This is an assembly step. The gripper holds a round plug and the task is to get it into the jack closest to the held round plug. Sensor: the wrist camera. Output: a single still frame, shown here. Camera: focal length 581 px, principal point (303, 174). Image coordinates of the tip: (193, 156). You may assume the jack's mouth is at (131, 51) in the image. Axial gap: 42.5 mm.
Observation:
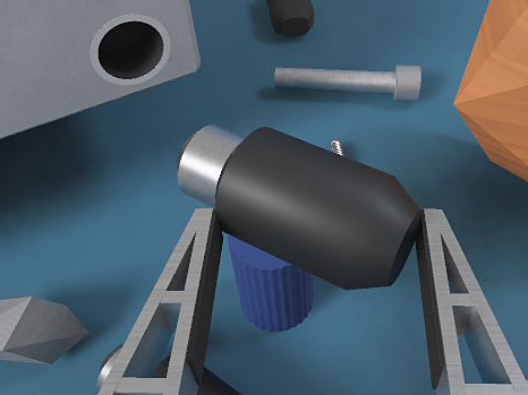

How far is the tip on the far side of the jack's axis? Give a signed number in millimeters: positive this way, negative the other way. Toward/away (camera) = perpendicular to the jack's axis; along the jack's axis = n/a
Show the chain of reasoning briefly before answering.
Tip at (193, 156), jack at (131, 51)
Gap along the axis ≈ 42.5 mm
Pushed straight in, it lands at (131, 52)
Its miss has a component of 1.0 px away from the camera
Scale that way ≈ 3.39 px/mm
Offset = 1.0 / 3.39 = 0.3 mm
So: 0.3
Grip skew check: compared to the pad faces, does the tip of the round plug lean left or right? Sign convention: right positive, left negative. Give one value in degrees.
-62
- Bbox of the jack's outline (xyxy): [97, 21, 163, 79]
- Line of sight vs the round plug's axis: 59°
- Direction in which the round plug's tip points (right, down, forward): [-0.87, -0.36, 0.35]
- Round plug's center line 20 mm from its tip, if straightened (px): (232, 222)
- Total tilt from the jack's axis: 31°
